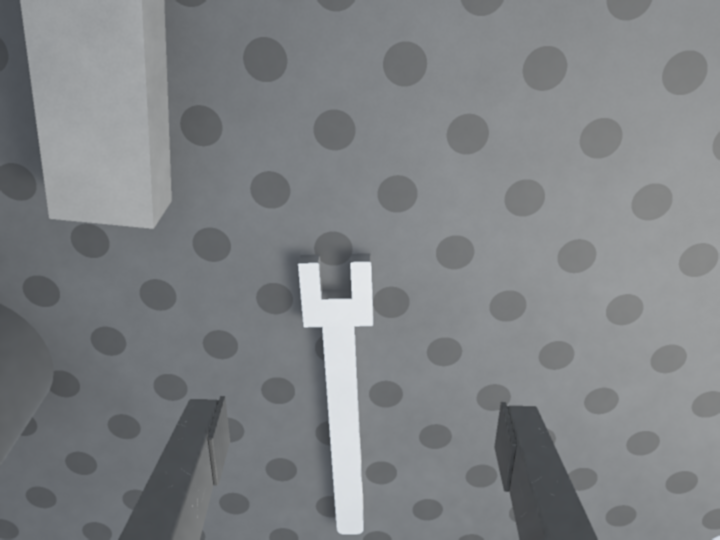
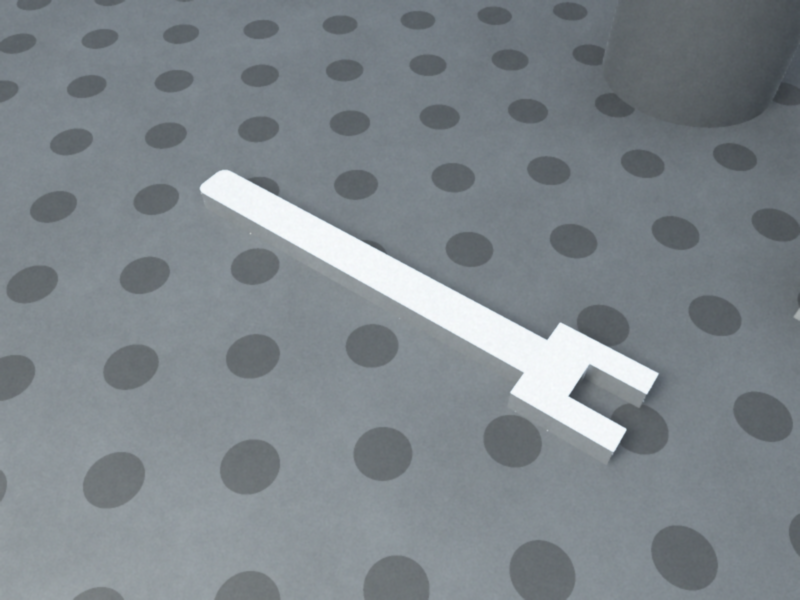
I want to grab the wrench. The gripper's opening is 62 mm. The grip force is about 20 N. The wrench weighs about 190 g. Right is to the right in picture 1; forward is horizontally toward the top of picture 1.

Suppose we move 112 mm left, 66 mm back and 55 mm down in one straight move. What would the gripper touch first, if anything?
Nothing

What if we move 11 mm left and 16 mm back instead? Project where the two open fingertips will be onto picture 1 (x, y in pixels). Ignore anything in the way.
(189, 470) and (445, 475)

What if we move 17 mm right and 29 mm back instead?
(305, 507) and (553, 512)

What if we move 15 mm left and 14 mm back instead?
(169, 461) and (427, 466)

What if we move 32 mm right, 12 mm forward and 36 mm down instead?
(367, 294) and (600, 299)

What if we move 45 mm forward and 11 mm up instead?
(193, 273) and (530, 279)

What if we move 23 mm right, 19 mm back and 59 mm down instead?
(340, 341) and (535, 345)

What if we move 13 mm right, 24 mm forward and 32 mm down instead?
(294, 263) and (539, 268)
